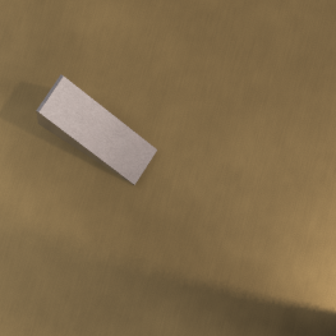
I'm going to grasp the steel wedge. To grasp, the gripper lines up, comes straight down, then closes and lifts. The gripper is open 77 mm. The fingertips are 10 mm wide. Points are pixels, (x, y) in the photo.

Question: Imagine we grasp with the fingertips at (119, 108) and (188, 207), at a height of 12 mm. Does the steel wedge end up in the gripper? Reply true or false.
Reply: false
